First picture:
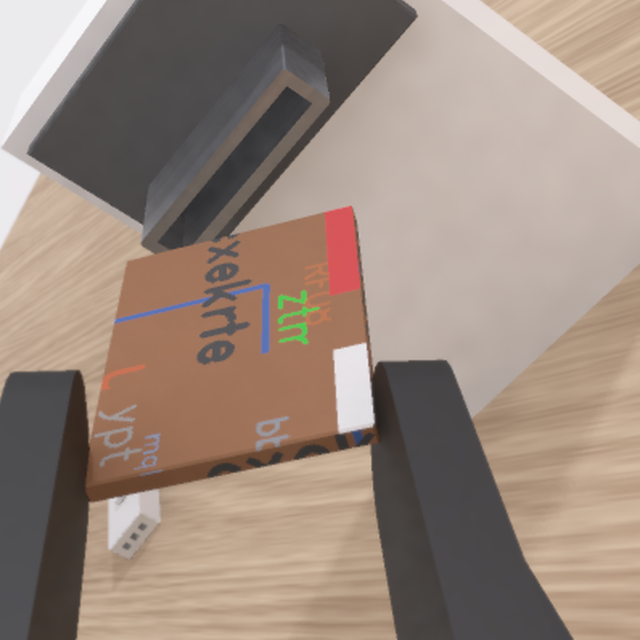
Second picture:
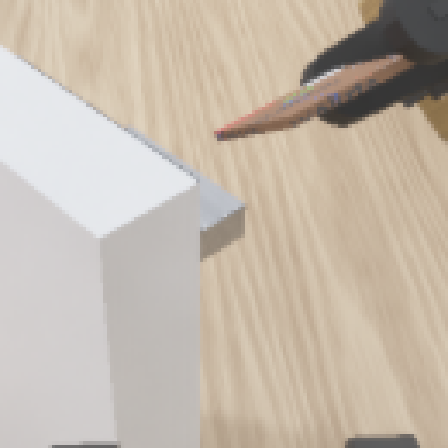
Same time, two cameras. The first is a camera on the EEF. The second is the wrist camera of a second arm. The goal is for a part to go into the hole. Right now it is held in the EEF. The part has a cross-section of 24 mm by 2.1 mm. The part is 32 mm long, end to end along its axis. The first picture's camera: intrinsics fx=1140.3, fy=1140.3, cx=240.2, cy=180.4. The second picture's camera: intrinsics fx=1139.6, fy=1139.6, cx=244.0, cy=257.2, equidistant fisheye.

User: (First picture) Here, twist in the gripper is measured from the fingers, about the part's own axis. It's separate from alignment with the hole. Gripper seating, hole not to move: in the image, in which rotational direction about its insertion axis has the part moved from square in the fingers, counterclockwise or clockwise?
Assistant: Counterclockwise

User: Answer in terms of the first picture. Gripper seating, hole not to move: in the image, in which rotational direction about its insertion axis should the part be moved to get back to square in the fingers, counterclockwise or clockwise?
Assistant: Clockwise

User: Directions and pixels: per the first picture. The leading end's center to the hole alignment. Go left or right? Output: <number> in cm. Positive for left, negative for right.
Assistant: 0.09

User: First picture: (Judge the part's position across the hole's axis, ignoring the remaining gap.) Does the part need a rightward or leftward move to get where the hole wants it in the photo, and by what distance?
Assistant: Leftward, 0.9 mm

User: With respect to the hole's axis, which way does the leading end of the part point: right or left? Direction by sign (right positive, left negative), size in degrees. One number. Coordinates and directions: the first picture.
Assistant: 2

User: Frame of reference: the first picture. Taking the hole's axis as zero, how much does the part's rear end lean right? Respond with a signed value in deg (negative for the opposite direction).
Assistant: -2

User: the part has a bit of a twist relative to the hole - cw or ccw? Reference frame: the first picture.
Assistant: cw

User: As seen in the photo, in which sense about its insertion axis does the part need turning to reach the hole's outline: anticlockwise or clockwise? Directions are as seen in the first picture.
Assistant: anticlockwise

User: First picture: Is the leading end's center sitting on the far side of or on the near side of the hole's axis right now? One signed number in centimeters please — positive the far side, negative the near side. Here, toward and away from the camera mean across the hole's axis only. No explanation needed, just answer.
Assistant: -0.18
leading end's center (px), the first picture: (240, 240)
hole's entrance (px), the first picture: (232, 175)
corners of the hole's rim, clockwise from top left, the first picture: (286, 86), (312, 103), (182, 257), (157, 242)
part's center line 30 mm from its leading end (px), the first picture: (229, 447)
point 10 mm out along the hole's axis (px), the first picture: (231, 219)
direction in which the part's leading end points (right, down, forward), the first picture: [0.03, -0.50, 0.86]
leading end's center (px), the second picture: (251, 130)
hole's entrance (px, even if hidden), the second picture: (184, 178)
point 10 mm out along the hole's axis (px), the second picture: (229, 153)
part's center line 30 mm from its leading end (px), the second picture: (370, 68)
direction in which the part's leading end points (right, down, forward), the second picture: [-0.75, 0.45, -0.49]
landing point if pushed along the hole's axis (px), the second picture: (176, 171)
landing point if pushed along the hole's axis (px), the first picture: (240, 161)
